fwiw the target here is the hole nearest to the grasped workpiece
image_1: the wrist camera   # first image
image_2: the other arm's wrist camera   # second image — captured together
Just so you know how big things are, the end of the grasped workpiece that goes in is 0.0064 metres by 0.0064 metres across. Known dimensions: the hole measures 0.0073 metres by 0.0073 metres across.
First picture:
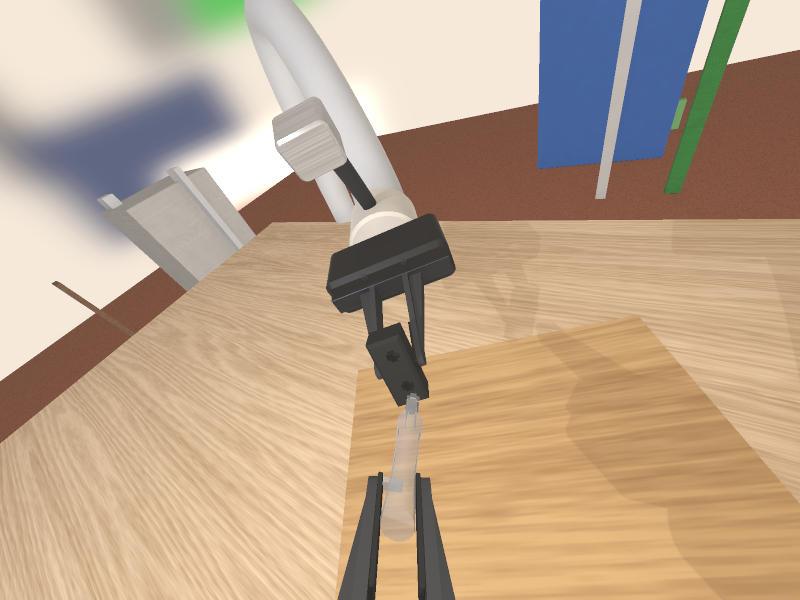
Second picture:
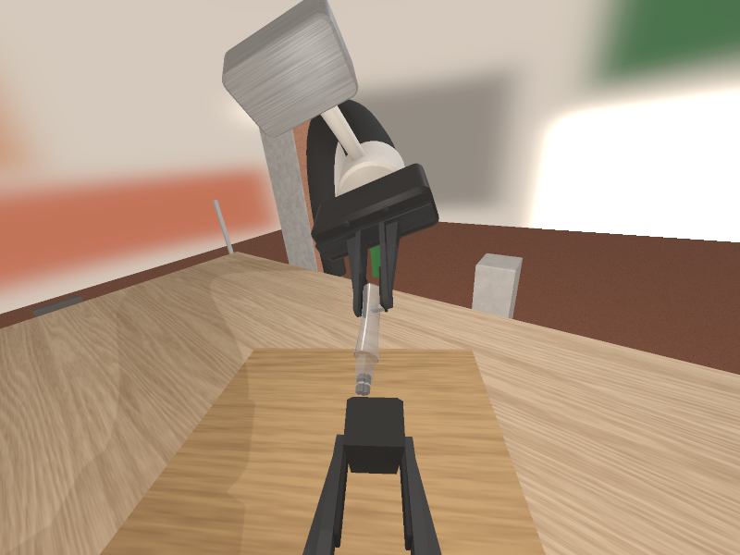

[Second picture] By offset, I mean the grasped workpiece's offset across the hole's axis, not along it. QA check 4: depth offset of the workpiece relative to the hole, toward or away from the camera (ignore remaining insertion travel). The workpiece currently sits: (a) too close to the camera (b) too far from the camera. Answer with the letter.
a
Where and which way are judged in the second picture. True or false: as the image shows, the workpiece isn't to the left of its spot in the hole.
False
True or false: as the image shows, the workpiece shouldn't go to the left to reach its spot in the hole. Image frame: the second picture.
True
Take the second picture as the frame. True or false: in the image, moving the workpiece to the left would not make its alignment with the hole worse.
False
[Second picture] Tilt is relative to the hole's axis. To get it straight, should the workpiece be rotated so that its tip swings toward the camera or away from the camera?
Toward the camera
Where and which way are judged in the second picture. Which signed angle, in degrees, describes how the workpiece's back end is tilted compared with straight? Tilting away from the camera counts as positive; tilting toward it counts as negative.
-4°
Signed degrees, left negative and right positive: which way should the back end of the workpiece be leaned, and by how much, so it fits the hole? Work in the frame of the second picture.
-4°
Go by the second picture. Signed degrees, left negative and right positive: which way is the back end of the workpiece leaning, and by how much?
+4°
